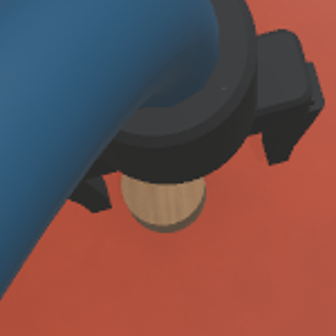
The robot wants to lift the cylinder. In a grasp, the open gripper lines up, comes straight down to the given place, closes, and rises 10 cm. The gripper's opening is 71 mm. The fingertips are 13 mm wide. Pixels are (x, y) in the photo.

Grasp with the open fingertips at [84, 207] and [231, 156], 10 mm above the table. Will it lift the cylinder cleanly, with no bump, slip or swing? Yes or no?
Yes
